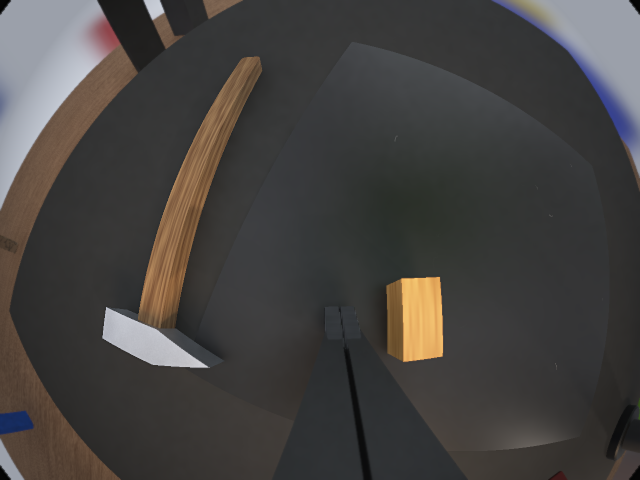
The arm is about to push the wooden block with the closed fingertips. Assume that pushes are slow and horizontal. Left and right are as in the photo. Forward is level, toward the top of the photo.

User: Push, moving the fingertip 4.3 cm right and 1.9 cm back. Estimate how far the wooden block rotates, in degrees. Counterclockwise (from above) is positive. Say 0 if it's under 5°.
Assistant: 49

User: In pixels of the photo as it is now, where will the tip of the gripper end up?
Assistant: [413, 350]
